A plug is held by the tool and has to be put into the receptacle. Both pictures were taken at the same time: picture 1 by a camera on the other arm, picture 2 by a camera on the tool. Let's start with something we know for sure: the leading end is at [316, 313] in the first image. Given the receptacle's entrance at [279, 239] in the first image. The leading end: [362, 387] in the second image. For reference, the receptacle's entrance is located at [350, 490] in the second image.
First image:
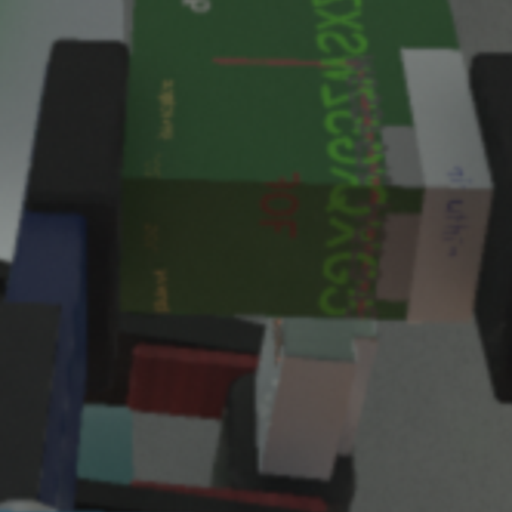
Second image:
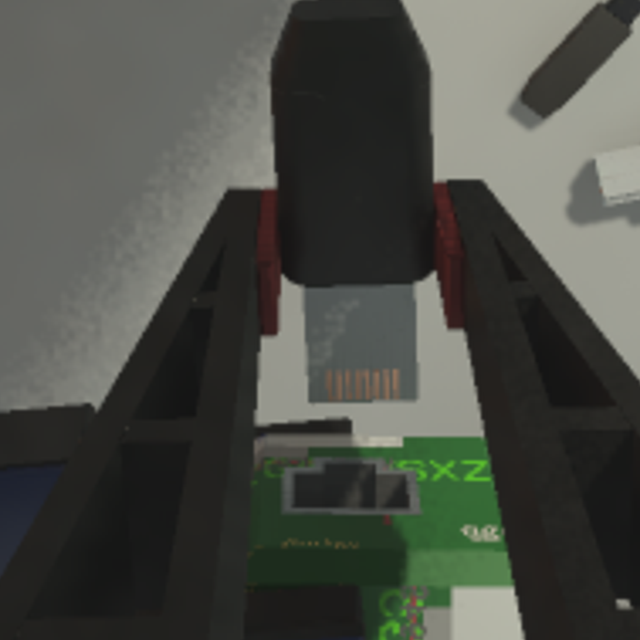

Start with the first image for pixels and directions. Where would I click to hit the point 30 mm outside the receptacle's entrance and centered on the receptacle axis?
[261, 472]

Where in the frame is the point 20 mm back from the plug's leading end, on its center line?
[282, 468]

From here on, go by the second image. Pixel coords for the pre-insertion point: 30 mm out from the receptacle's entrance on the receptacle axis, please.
[351, 223]

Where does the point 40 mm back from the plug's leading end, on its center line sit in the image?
[348, 34]

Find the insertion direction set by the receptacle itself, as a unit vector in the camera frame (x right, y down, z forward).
[0.01, 0.98, 0.20]

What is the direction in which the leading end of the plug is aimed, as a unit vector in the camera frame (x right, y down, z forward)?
[0.06, 0.96, 0.29]

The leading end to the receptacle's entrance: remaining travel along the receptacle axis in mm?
10.0 mm

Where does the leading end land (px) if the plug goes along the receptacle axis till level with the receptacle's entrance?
[362, 471]

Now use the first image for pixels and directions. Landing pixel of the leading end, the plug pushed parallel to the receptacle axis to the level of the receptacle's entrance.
[325, 230]

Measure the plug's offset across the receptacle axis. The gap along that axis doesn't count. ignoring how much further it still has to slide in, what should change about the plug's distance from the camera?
make it closer

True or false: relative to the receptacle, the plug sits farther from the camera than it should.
True

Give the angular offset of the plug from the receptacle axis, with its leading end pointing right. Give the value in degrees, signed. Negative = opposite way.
5

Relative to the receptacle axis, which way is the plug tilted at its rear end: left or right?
Left

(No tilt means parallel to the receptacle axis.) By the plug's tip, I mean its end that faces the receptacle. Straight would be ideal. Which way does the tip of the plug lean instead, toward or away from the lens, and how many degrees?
Away from the lens, 3°

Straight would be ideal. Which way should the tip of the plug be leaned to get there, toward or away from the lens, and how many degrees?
Toward the lens, 3°

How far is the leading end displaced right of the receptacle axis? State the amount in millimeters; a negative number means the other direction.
3.9
